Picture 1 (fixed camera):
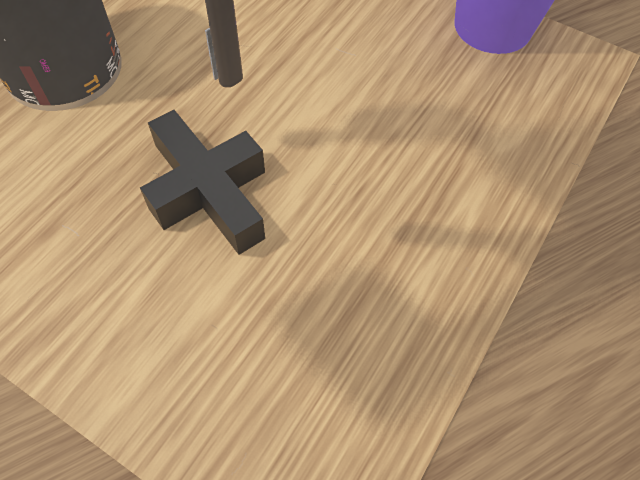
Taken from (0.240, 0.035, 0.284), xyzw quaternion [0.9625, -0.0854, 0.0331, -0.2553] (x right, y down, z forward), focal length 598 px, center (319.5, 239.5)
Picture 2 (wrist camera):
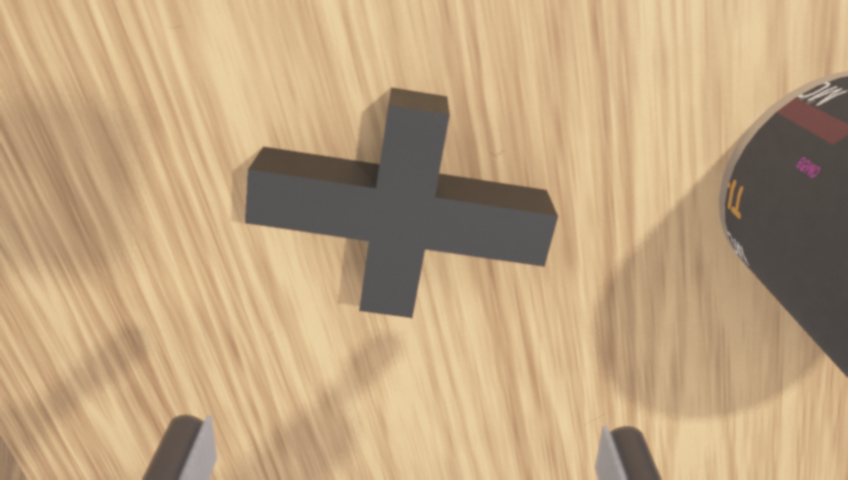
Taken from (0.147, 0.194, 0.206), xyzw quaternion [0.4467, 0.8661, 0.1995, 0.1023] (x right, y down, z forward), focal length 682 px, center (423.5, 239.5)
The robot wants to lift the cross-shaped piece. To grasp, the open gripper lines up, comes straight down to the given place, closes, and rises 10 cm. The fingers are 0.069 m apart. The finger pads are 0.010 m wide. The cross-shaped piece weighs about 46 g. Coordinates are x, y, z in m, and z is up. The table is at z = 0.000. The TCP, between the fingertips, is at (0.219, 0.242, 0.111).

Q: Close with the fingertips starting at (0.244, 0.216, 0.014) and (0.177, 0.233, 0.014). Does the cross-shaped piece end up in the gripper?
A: Yes
